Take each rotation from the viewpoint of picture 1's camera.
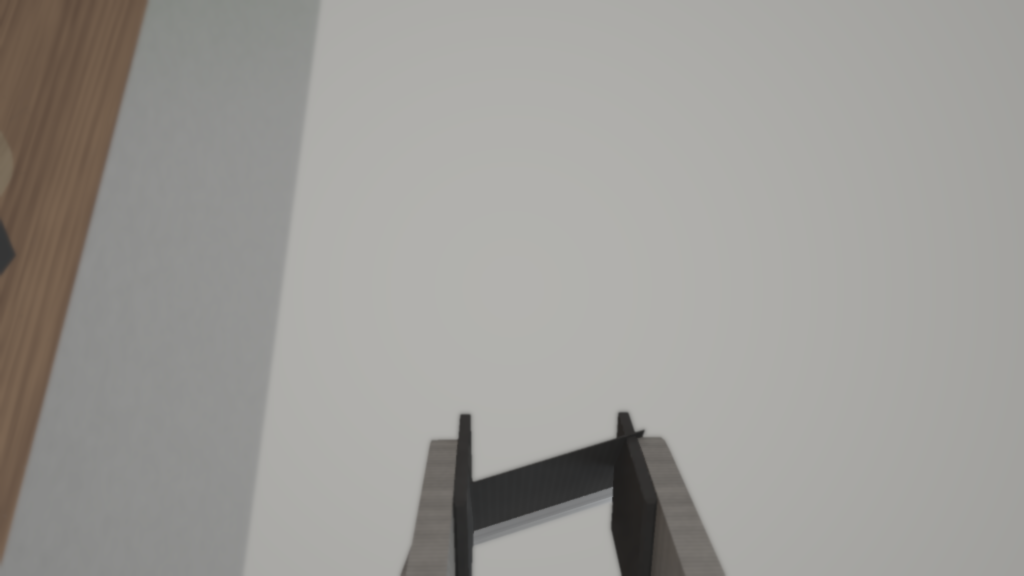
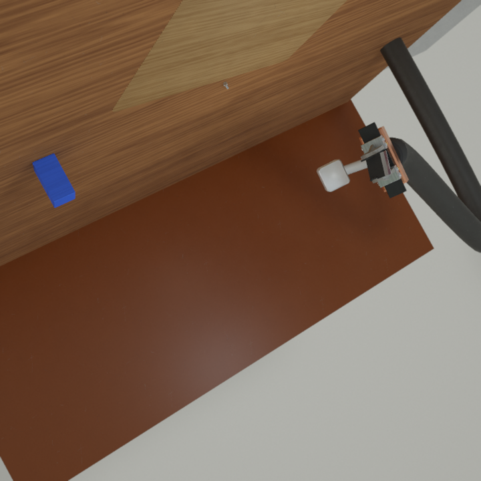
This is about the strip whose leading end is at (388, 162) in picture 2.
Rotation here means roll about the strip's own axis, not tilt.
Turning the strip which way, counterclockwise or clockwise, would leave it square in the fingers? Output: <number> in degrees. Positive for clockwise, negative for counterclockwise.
17

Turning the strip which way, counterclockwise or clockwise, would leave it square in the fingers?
clockwise

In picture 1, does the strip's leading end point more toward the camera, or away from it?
away
